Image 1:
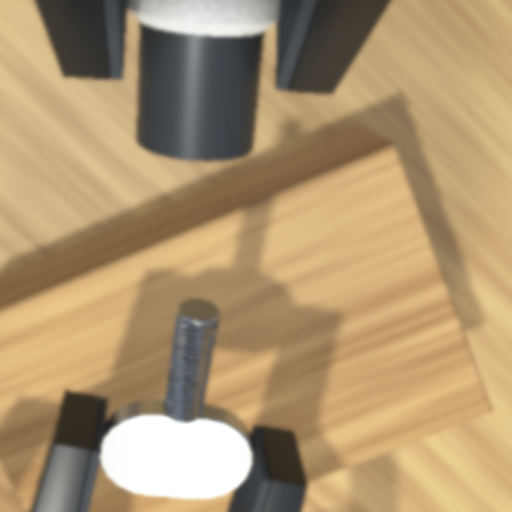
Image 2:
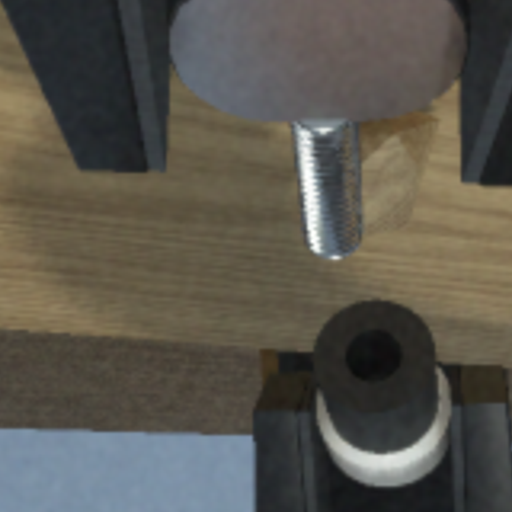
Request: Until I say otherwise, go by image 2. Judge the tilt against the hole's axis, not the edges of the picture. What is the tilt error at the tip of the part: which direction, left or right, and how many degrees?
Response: Left, 5°
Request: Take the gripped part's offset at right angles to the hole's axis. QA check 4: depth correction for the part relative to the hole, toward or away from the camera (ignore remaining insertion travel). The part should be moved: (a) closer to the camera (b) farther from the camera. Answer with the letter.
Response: a
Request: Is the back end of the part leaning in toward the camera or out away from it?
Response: away
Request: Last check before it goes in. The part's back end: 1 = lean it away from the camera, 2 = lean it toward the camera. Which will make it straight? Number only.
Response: 2
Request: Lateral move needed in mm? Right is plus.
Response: 1.6 mm
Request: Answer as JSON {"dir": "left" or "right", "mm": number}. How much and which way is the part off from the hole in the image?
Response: {"dir": "left", "mm": 1.6}
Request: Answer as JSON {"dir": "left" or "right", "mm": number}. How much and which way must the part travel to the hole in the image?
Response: {"dir": "right", "mm": 1.6}
